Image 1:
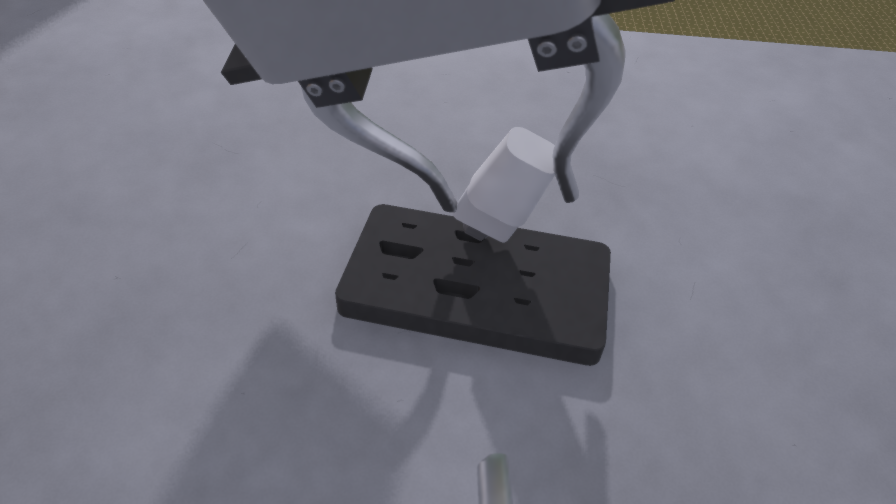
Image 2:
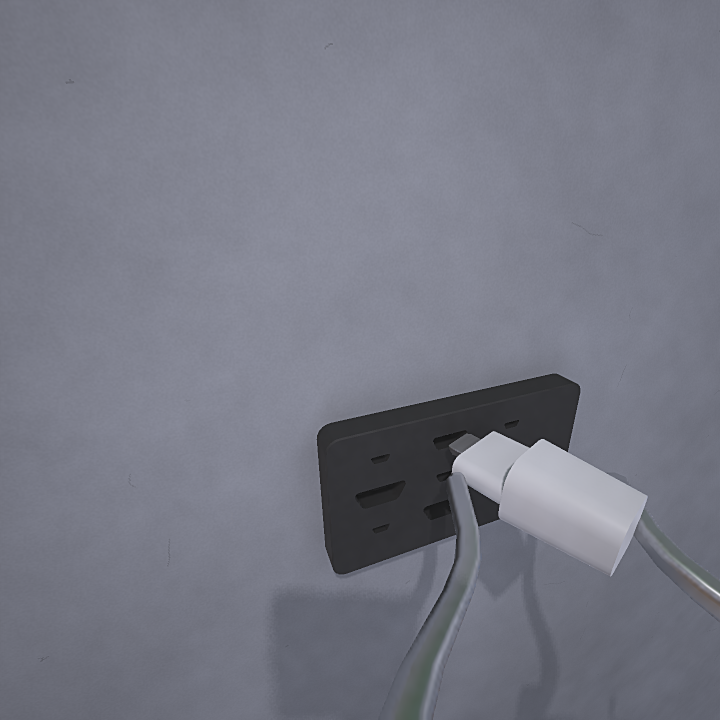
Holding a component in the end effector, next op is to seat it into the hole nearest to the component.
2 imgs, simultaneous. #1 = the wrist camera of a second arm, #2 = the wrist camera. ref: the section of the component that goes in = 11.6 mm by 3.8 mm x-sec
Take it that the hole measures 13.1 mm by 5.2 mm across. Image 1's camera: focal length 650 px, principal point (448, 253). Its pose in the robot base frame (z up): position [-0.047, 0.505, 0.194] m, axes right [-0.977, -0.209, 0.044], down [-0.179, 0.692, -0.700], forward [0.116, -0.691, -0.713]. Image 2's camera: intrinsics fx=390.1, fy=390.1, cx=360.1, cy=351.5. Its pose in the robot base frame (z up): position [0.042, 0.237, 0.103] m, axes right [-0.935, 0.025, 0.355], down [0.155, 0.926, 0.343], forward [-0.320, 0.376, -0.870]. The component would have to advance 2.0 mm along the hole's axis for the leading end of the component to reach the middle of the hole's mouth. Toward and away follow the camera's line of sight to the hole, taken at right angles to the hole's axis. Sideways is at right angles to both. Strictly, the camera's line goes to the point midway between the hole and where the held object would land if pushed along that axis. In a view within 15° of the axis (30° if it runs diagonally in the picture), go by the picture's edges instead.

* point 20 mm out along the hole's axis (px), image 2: (487, 477)
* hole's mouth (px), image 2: (450, 440)
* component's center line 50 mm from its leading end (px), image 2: (627, 534)
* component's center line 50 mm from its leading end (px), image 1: (533, 150)
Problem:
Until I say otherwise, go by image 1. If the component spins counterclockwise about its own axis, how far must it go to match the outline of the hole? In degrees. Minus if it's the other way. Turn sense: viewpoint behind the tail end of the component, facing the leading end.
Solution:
2
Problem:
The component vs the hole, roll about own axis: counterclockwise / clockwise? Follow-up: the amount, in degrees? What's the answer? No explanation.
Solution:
clockwise, 2 deg
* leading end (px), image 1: (473, 234)
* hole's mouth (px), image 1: (469, 236)
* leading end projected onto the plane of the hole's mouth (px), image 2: (453, 440)
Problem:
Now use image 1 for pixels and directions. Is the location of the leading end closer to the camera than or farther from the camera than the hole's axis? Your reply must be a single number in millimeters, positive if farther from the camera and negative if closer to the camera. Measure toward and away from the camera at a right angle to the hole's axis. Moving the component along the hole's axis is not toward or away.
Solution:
0
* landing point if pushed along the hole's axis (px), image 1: (473, 237)
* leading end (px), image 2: (457, 443)
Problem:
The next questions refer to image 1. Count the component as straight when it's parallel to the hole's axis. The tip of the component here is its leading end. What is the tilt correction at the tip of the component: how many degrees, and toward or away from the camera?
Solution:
5° toward the camera
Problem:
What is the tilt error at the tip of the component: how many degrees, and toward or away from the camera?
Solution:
5° away from the camera
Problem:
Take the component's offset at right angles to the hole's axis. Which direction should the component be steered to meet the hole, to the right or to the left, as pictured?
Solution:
It should be steered to the left.
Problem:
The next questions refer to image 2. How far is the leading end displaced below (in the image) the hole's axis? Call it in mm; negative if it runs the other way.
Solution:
-1
